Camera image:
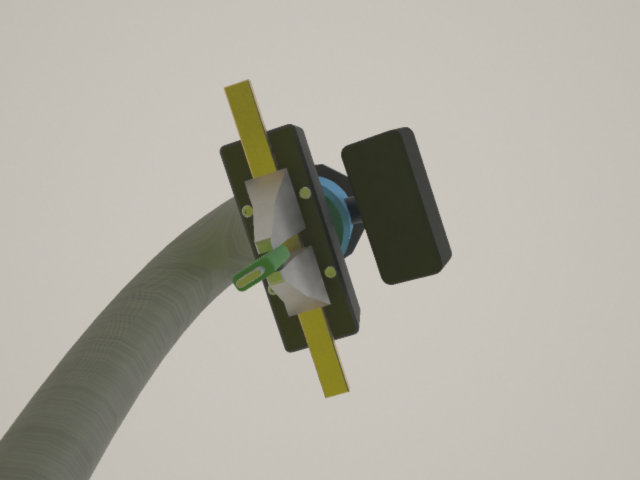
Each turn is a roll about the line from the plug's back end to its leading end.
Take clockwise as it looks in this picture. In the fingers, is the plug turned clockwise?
no
